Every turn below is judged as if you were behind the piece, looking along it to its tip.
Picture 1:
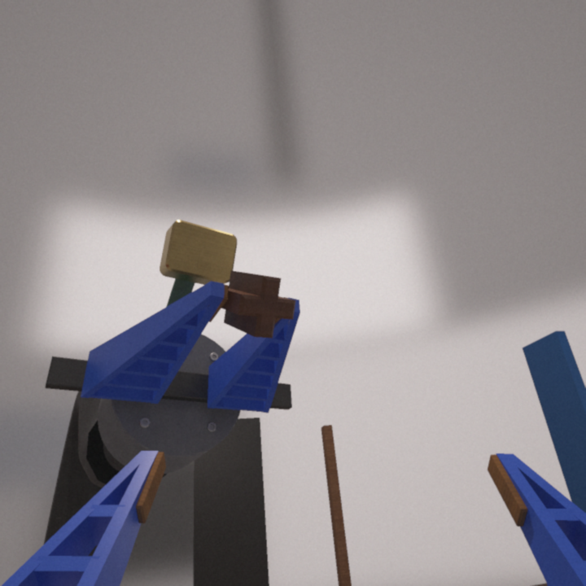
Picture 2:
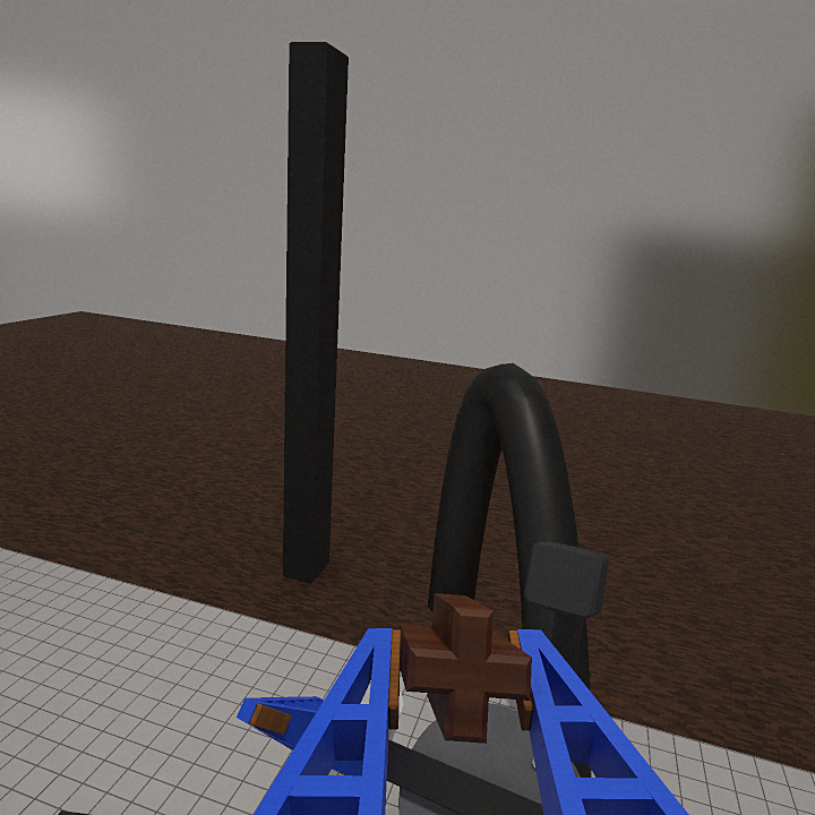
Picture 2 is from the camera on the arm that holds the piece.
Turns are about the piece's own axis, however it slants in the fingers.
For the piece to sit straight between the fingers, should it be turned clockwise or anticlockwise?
anticlockwise

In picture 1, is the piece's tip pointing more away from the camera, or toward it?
toward
